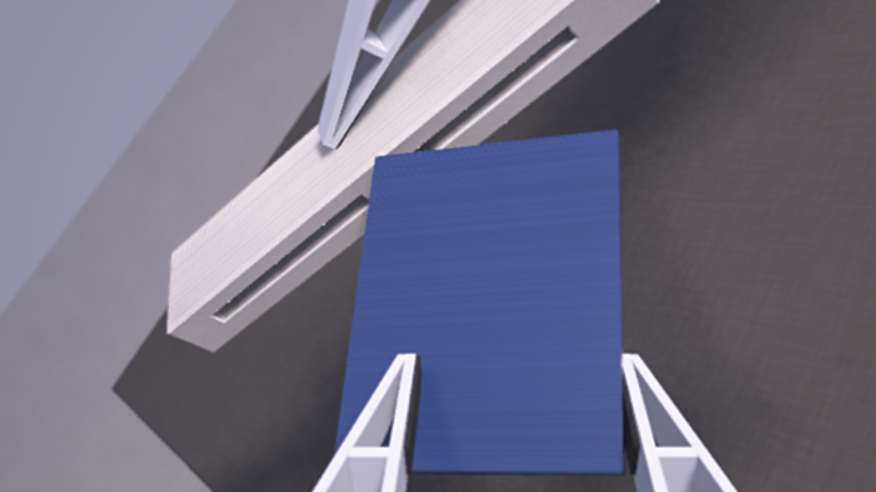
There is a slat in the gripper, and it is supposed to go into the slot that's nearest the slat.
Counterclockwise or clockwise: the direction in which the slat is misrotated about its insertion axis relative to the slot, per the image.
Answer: clockwise

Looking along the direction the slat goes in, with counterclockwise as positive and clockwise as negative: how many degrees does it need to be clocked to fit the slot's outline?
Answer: 21°

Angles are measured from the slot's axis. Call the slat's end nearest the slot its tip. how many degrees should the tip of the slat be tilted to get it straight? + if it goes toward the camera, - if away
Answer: -13°

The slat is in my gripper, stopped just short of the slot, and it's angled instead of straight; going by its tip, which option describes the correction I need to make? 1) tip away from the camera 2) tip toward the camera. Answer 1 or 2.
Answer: 1

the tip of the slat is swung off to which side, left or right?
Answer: right

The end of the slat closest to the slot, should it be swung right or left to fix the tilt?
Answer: It should be swung left.

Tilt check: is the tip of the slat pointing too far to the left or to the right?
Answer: right

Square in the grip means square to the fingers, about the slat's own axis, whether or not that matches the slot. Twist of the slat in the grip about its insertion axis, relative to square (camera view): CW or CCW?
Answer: CCW

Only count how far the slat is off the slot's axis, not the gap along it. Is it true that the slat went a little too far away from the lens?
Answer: Yes

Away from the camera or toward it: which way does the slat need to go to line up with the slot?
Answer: toward

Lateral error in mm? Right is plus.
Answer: 1.5 mm

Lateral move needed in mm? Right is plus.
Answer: -1.5 mm
